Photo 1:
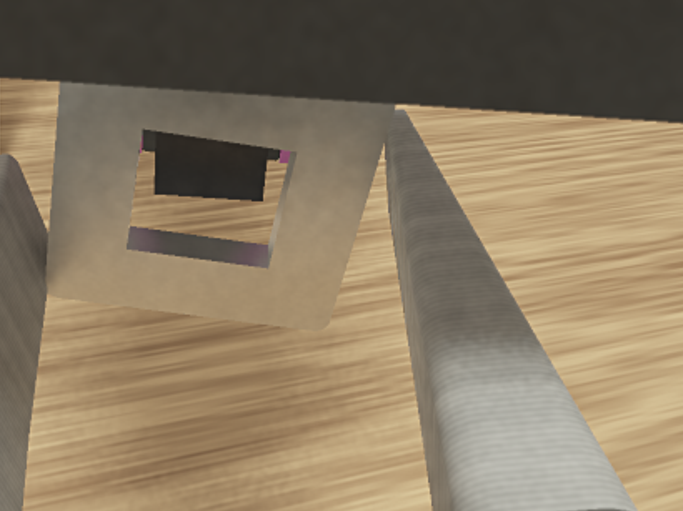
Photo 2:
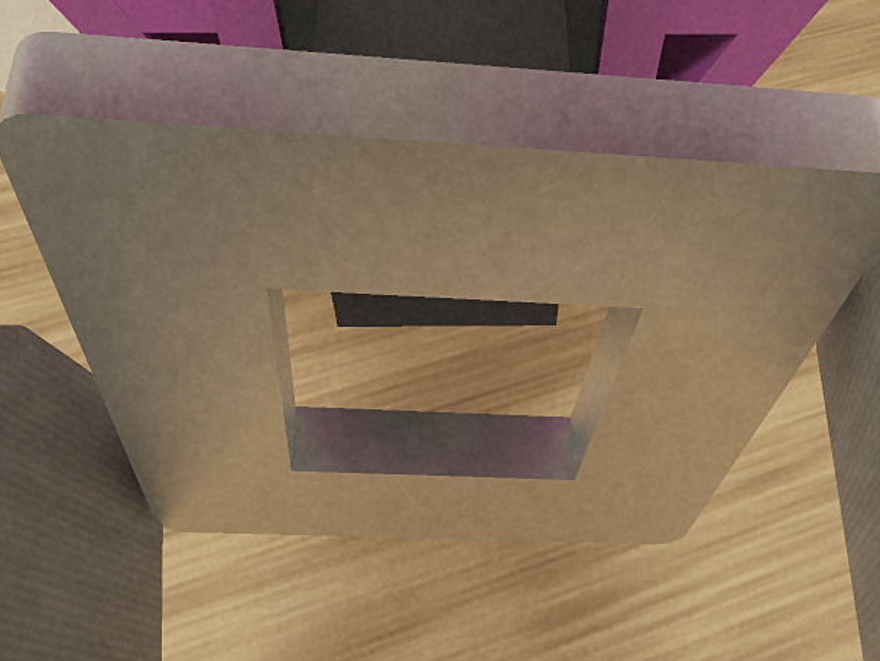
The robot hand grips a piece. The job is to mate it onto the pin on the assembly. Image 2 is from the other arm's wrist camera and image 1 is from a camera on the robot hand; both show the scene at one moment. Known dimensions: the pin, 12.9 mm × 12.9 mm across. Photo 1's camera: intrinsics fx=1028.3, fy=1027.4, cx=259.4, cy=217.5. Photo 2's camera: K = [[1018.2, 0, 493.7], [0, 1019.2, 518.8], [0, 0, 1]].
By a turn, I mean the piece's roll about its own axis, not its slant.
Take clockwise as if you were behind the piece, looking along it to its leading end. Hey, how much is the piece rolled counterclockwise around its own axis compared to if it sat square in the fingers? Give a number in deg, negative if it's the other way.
-17.9
